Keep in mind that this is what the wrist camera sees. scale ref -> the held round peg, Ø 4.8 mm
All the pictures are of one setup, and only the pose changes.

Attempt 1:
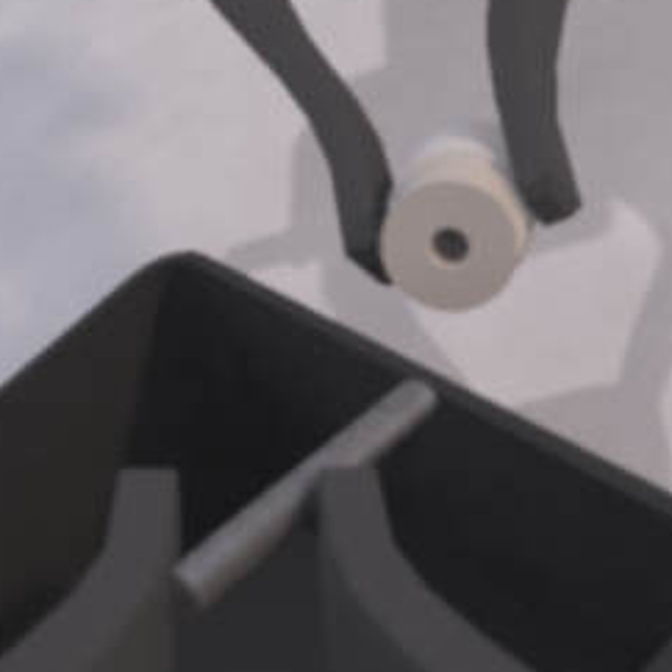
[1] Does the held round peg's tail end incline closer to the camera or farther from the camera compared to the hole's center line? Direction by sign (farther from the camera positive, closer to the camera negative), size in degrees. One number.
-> 7
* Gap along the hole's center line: 30 mm

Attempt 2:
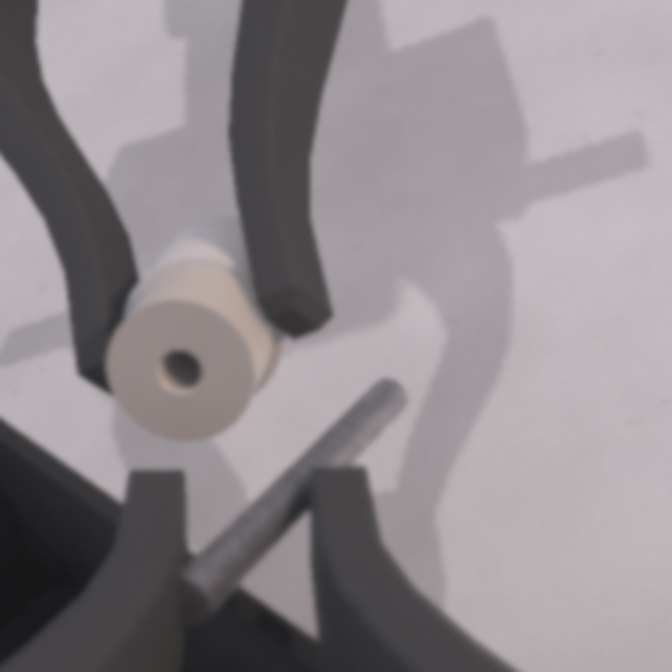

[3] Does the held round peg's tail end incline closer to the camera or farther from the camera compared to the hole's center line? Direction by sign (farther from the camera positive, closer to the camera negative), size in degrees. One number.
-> 8
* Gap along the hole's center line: 1 mm

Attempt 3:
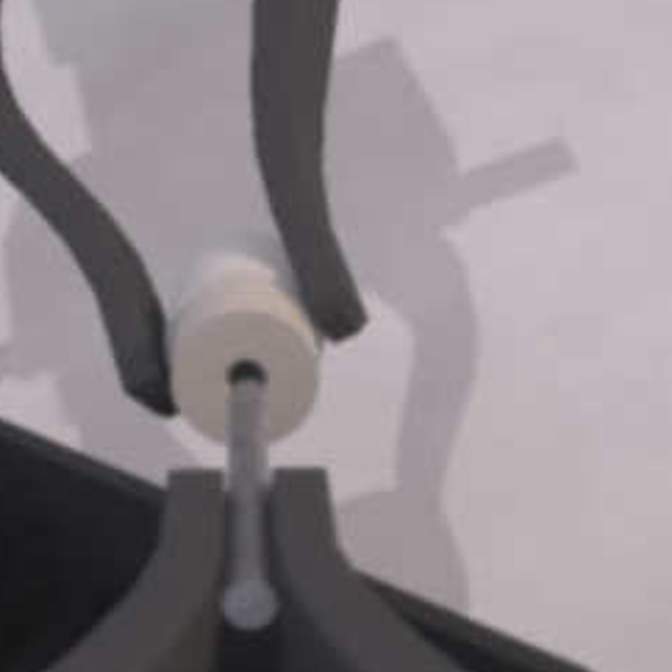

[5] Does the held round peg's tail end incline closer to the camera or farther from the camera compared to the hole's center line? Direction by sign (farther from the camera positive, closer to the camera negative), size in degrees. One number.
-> 0
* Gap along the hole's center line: 6 mm

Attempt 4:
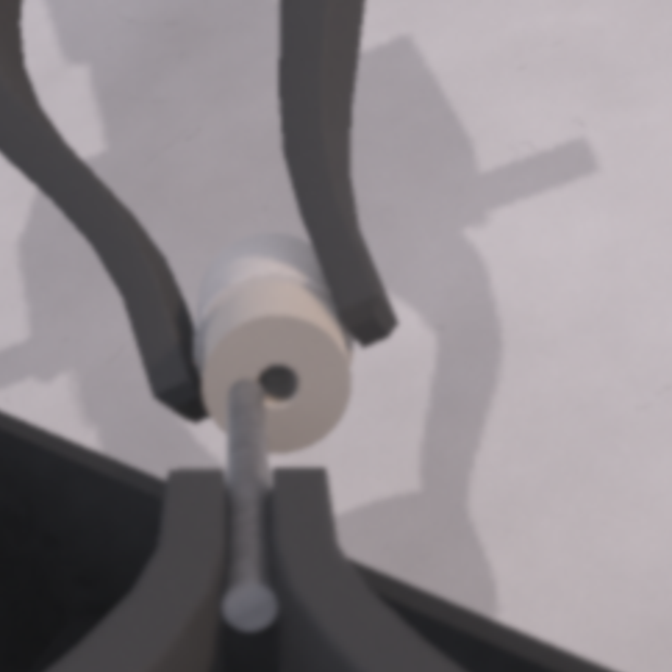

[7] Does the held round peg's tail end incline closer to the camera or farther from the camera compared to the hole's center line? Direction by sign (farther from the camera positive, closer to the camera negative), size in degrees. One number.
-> 0
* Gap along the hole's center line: 5 mm

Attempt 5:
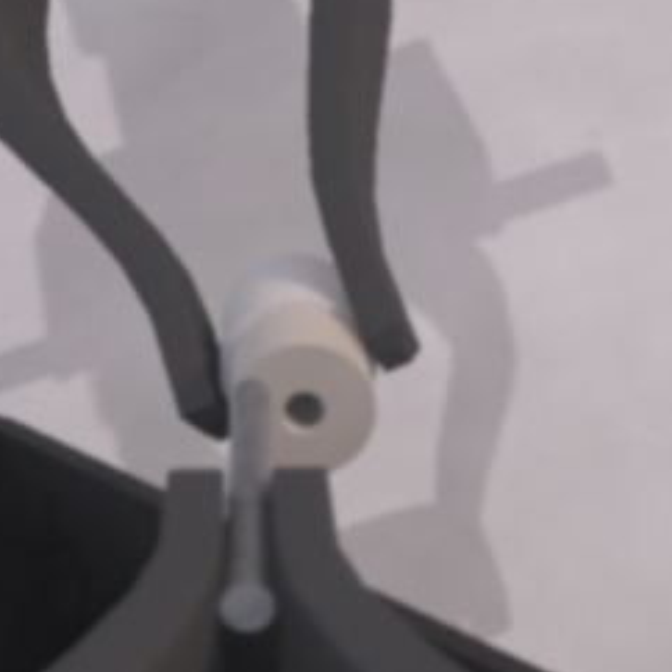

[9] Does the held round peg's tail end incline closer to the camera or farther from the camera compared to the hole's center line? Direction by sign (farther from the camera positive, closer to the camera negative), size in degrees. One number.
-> -2
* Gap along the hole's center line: 8 mm

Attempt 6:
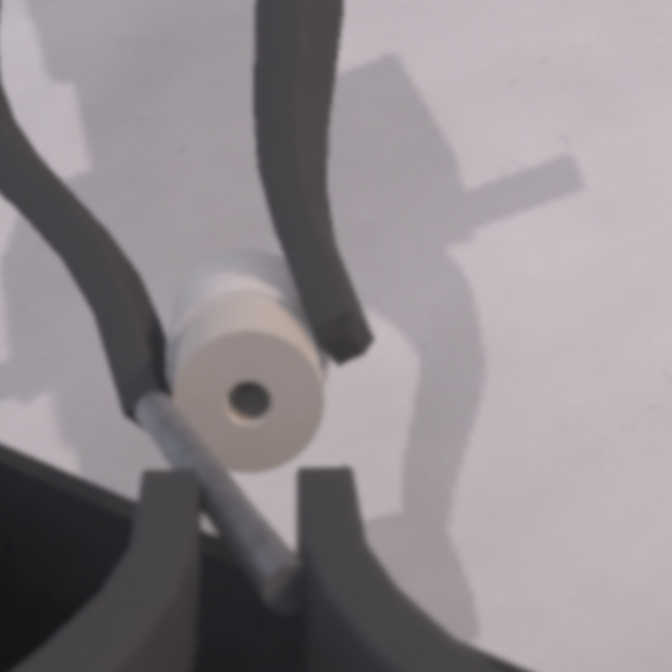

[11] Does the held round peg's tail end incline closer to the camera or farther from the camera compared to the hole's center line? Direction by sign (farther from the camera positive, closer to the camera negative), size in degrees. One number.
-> -3
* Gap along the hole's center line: 2 mm

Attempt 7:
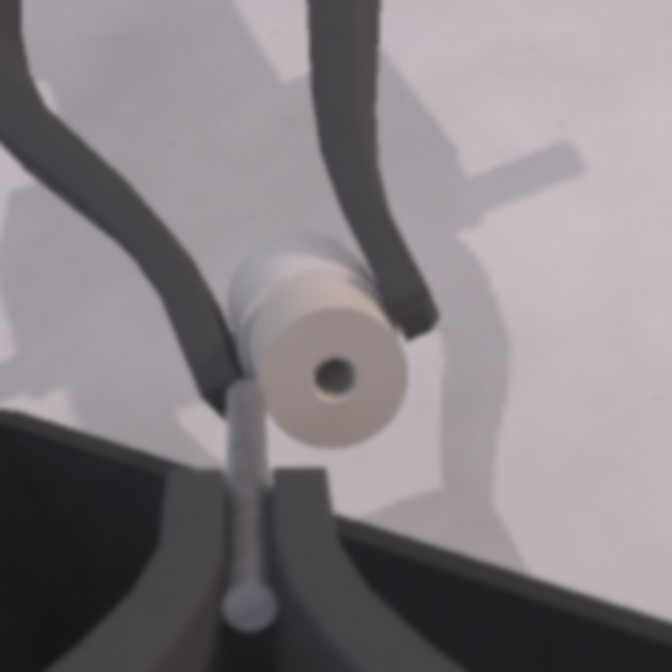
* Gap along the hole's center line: 3 mm

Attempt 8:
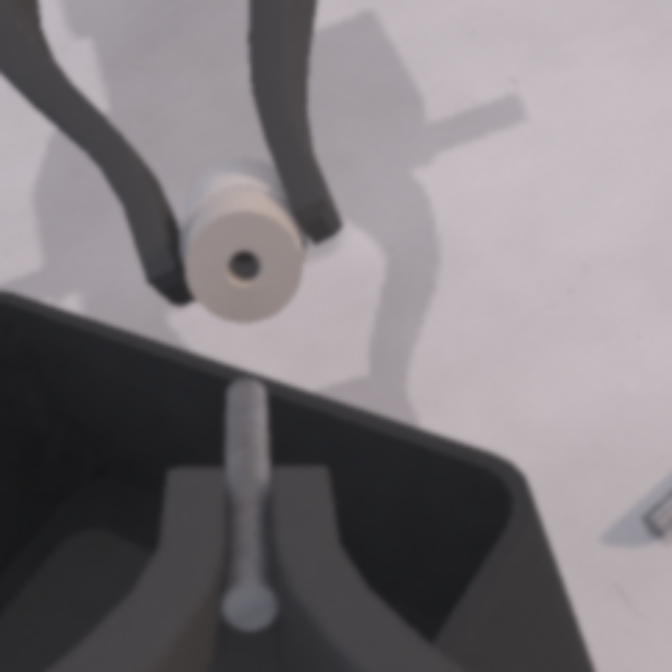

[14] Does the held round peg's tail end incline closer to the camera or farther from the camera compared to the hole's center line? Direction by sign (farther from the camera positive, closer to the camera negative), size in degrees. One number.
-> 0
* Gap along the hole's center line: 55 mm
